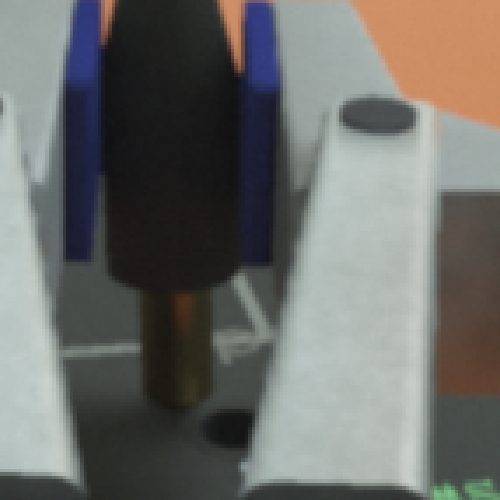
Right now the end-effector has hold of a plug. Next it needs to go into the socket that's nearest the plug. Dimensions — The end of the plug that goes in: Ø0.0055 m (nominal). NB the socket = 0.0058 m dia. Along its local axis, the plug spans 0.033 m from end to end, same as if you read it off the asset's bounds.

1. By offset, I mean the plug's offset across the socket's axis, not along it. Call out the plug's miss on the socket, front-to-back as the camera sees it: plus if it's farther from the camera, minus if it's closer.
+1.8 mm
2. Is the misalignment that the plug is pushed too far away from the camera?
Yes
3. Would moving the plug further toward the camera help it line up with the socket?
Yes
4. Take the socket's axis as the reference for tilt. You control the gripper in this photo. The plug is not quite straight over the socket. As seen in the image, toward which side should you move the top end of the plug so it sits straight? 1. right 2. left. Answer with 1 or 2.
1
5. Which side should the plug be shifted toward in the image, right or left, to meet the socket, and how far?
Right, 4.5 mm
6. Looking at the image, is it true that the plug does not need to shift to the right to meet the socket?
No
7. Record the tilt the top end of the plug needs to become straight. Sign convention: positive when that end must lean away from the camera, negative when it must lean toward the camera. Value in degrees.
-3°
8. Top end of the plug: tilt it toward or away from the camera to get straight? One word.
toward
